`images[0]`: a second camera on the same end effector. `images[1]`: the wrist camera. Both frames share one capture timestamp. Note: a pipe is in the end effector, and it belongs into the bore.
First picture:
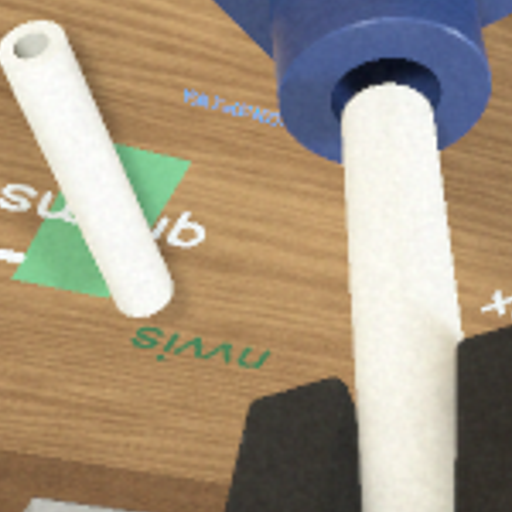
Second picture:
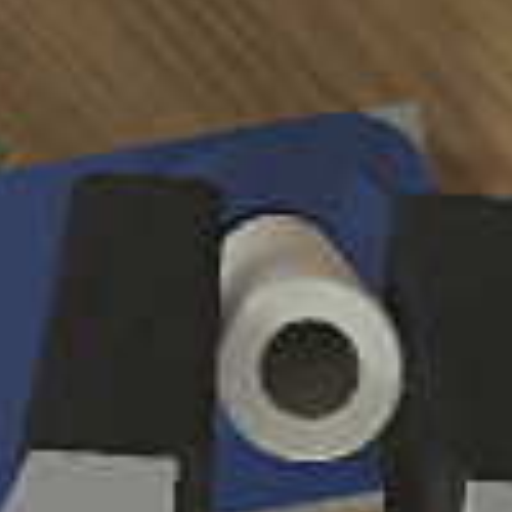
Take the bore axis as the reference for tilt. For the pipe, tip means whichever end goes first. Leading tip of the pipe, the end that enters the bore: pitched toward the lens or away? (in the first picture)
Away

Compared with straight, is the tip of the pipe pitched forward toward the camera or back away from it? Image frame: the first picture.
The tip is pitched back away from the camera.

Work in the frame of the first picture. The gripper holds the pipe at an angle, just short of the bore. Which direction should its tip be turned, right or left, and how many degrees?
Left, 2 degrees
